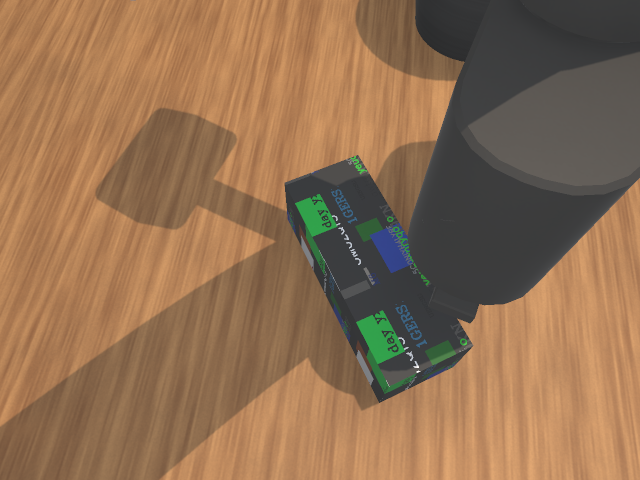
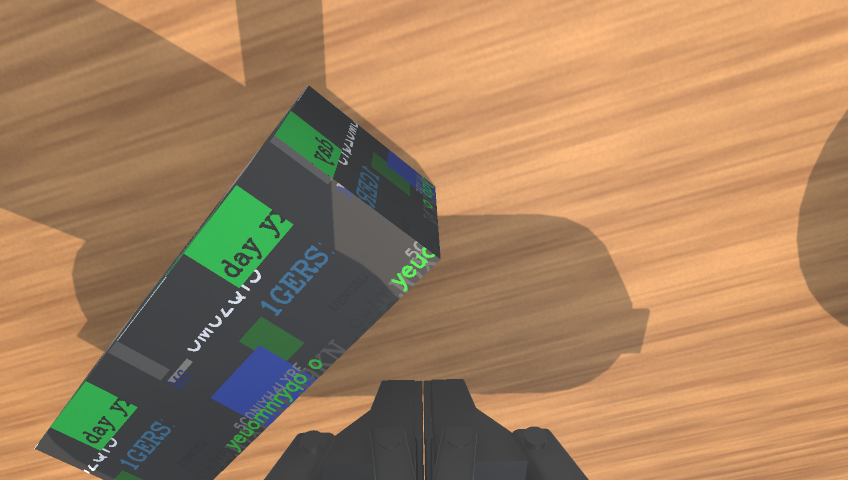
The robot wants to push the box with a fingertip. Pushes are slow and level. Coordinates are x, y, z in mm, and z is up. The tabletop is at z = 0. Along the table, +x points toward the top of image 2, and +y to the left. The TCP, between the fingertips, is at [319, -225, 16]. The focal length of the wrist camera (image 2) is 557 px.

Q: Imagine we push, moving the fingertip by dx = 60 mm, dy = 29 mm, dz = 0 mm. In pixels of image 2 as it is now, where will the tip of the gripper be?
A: [265, 185]

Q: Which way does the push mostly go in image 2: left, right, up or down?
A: up

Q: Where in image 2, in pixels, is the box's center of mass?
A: [238, 314]

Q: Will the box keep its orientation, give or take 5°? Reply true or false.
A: false

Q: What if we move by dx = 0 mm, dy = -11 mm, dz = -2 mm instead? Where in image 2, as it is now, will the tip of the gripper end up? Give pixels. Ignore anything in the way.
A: [469, 407]

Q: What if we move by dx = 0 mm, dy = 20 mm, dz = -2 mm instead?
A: [339, 408]
